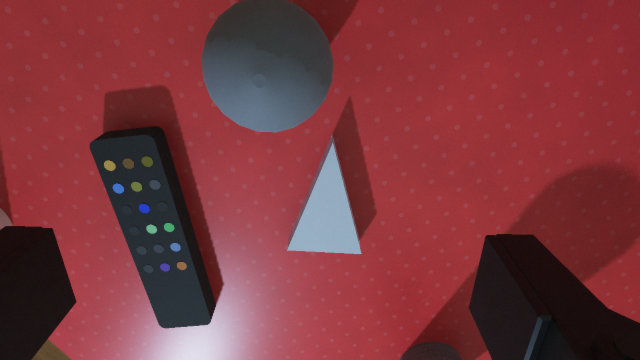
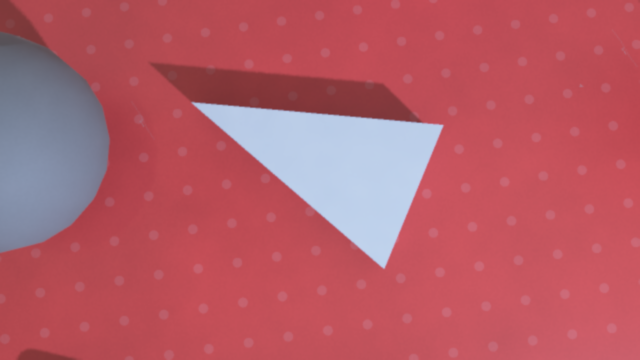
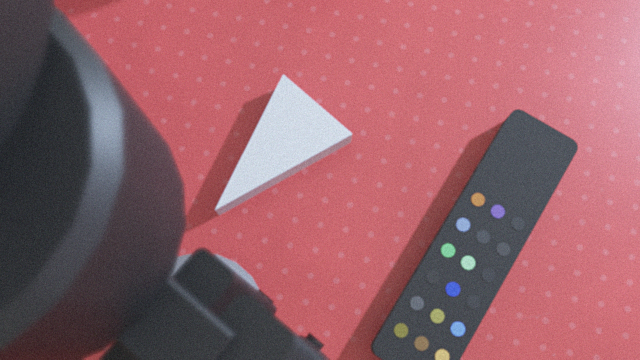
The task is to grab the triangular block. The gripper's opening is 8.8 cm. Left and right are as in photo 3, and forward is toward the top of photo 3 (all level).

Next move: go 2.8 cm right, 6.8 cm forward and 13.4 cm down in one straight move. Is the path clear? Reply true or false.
true
